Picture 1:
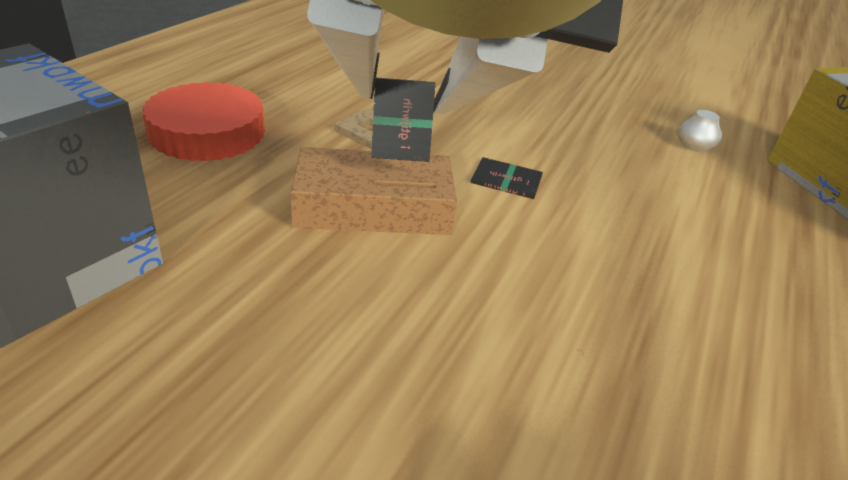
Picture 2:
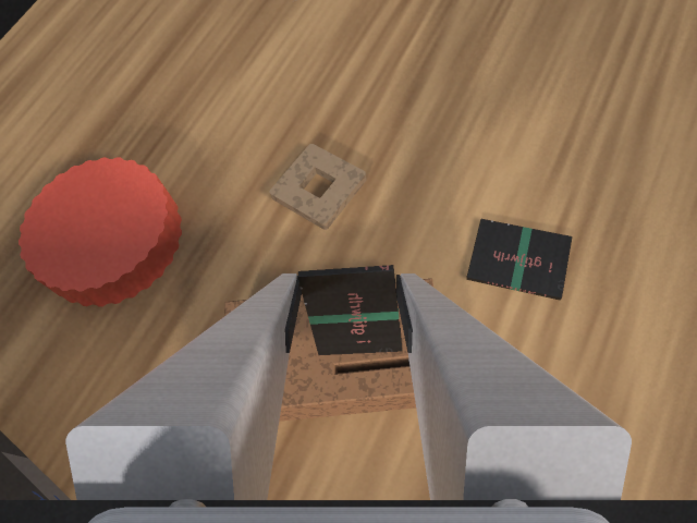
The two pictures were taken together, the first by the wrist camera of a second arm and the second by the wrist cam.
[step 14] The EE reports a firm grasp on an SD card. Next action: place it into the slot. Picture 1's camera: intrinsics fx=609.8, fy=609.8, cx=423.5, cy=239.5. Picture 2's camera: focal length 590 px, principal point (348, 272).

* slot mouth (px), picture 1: (406, 184)
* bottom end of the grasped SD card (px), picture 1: (400, 159)
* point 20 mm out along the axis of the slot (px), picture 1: (410, 142)
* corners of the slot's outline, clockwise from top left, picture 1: (377, 181), (434, 184), (435, 187), (377, 184)
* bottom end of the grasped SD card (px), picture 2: (360, 351)
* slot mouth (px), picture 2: (375, 364)
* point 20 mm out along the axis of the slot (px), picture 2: (369, 343)
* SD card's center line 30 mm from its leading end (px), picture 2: (346, 276)
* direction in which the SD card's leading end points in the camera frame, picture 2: [0.13, 0.71, 0.69]
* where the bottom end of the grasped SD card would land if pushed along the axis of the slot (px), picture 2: (363, 362)
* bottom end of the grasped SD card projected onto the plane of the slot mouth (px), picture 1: (398, 182)

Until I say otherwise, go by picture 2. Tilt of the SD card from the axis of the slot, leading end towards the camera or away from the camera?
towards

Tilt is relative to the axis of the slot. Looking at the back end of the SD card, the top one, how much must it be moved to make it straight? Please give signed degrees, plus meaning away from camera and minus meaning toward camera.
-20°

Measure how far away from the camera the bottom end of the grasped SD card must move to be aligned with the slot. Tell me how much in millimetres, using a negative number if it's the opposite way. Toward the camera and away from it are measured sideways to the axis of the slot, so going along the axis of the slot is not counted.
-1.7

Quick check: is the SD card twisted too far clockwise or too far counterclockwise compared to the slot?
clockwise

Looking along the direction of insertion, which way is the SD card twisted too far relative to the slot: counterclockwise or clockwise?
clockwise

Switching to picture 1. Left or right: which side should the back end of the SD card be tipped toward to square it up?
Right
